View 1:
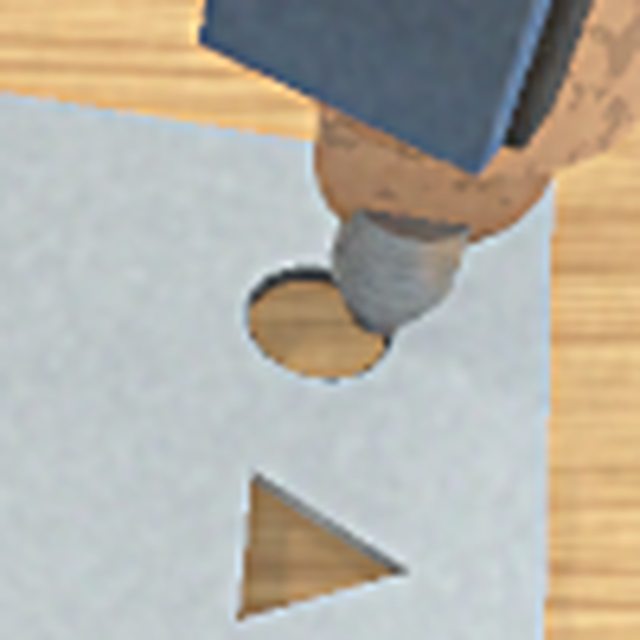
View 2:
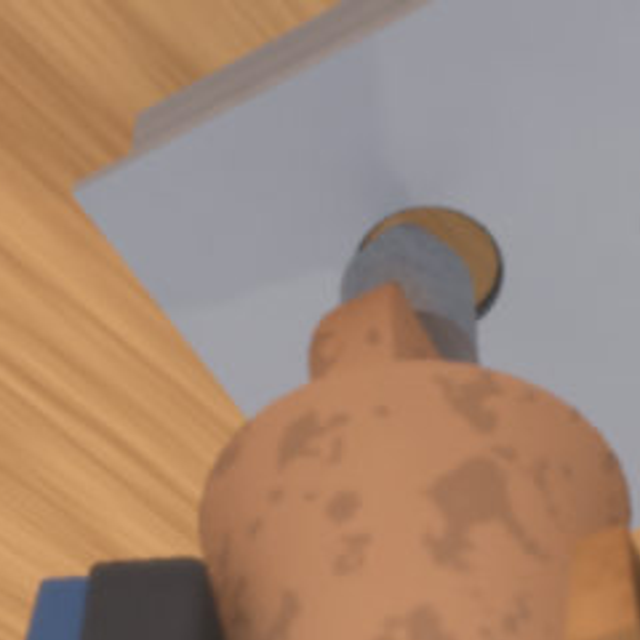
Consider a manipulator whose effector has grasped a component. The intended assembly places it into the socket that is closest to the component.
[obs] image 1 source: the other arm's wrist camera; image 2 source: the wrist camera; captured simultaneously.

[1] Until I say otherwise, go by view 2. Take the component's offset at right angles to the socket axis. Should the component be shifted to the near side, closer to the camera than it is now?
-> No

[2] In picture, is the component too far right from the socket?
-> No

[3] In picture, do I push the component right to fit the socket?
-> Yes

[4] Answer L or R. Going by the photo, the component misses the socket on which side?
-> L
